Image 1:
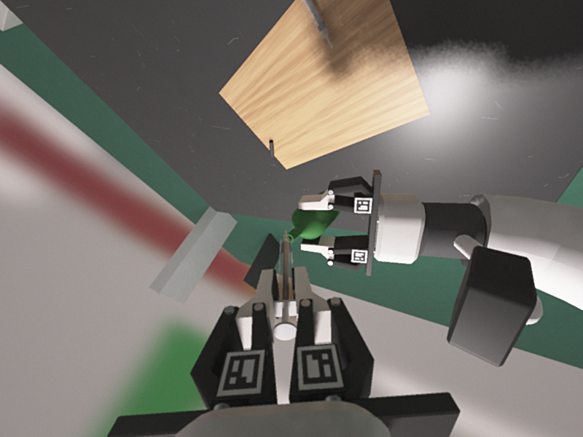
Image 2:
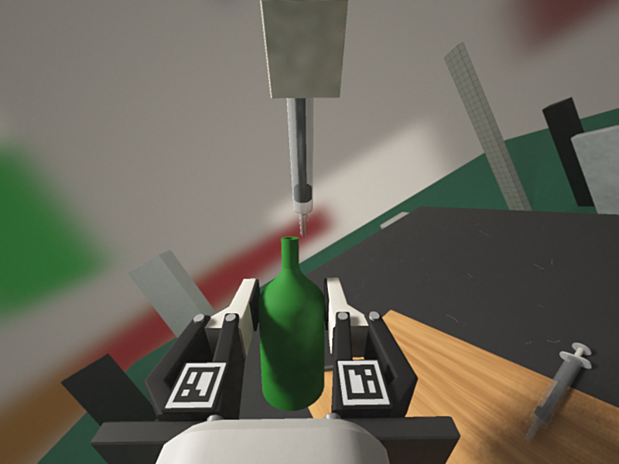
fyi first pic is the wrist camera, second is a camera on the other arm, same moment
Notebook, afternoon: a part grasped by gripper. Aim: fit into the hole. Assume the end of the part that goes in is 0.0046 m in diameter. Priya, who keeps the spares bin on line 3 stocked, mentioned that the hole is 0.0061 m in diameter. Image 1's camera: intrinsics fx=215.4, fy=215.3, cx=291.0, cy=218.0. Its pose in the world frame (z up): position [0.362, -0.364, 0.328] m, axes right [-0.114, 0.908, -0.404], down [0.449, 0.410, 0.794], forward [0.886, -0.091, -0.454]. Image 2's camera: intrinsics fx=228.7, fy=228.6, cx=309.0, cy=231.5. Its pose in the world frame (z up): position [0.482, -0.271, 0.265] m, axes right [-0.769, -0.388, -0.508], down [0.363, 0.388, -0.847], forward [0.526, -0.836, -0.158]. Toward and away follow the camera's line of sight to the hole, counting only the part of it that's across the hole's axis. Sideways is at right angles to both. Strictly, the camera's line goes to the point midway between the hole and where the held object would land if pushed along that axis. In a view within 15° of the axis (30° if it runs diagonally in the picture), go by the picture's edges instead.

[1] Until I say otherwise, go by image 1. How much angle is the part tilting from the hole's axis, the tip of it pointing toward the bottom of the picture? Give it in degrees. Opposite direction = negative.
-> -22

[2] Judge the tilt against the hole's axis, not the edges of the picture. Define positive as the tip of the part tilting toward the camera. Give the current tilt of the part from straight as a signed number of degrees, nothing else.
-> -25

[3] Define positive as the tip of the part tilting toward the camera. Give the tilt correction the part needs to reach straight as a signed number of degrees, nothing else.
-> 25
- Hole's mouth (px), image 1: (289, 238)
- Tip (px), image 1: (286, 231)
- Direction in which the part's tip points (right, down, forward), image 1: [-0.02, -0.42, 0.91]
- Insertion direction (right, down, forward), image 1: [0.52, -0.39, 0.76]
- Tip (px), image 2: (303, 234)
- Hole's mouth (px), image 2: (290, 238)
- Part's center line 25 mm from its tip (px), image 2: (302, 198)
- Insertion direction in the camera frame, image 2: [0.01, 0.99, 0.16]
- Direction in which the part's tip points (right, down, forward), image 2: [0.00, 0.74, 0.67]
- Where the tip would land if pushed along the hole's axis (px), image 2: (304, 237)
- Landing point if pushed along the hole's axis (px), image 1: (287, 231)

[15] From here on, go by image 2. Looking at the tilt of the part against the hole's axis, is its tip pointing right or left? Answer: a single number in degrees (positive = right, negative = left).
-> 1
